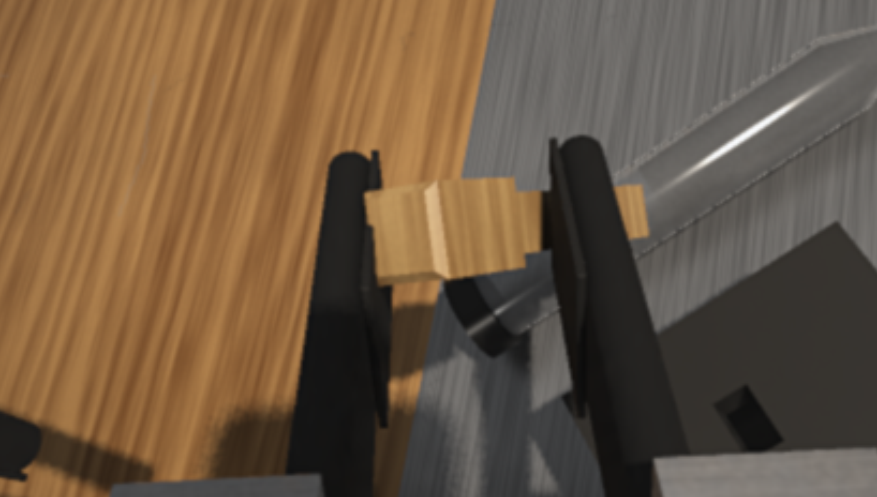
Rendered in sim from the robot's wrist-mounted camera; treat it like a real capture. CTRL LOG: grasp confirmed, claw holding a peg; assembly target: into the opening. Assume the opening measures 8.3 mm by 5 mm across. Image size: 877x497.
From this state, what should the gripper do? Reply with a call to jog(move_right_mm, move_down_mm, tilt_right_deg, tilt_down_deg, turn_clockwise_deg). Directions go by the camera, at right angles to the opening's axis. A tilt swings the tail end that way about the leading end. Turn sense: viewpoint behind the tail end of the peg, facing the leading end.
jog(11.0, 30.3, 14, -20, -32)
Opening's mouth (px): [747, 422]
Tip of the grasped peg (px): [632, 211]
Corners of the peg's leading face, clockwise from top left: [616, 188], [642, 184], [649, 236], [623, 238]
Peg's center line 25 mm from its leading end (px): [537, 221]
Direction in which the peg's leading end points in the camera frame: [0.65, -0.02, 0.76]
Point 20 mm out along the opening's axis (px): [709, 389]
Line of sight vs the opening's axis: 15 degrees
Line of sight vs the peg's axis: 28 degrees
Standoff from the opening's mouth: 3 mm
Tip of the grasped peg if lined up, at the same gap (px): [741, 417]
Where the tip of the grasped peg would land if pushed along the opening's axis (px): [639, 219]
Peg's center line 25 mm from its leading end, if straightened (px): [572, 142]
